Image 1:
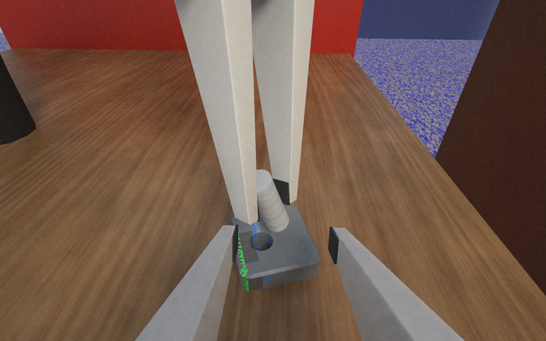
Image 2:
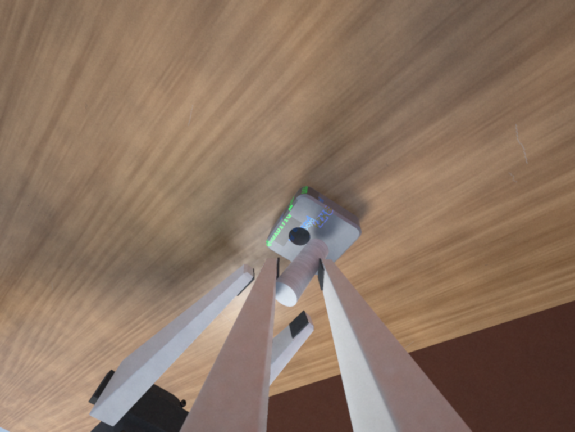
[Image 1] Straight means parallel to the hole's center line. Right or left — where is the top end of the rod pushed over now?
It is pushed over to the left.
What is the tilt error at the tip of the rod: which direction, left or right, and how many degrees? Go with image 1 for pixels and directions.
Right, 15°
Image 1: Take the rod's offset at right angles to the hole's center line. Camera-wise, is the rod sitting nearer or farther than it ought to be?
farther
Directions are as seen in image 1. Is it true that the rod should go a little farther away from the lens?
No
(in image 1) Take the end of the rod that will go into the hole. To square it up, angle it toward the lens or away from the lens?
Toward the lens
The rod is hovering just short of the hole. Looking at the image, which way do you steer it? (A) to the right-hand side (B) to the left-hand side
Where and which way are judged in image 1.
B
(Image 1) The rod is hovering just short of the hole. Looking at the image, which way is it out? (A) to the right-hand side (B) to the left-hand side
A
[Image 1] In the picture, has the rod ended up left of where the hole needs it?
No
